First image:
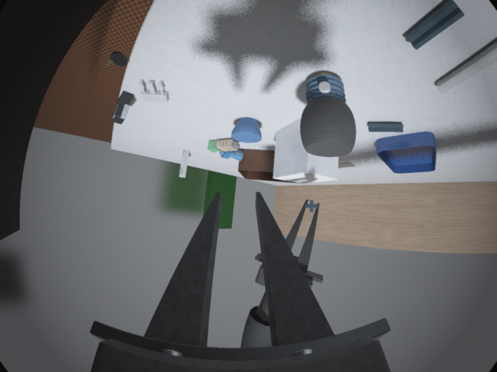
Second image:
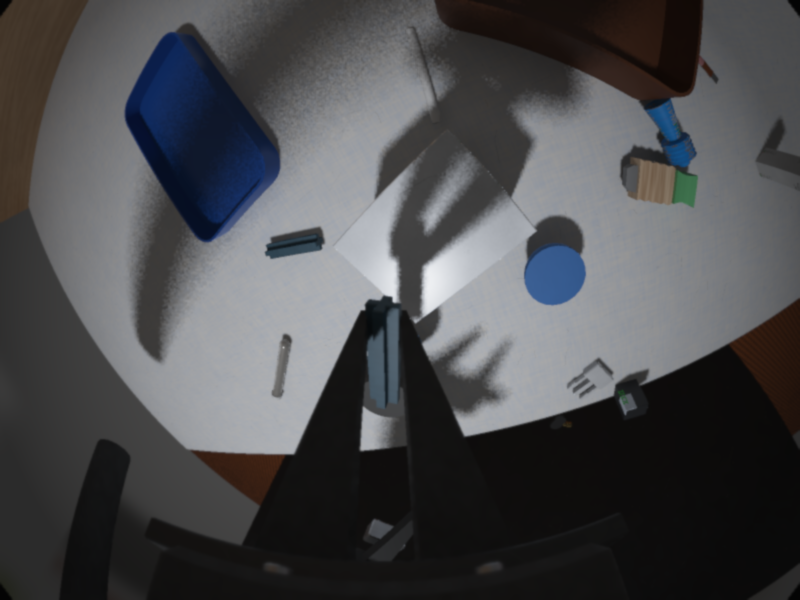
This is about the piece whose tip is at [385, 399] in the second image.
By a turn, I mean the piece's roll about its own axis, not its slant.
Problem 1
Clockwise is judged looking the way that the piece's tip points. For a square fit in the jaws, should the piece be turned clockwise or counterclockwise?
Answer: Counterclockwise
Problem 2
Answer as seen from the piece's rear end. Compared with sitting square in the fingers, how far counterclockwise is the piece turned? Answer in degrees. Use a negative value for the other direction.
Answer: -17
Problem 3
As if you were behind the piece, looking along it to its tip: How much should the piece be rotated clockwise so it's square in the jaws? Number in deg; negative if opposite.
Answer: -17
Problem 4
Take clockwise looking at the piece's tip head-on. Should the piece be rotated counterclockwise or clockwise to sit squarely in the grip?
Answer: Clockwise
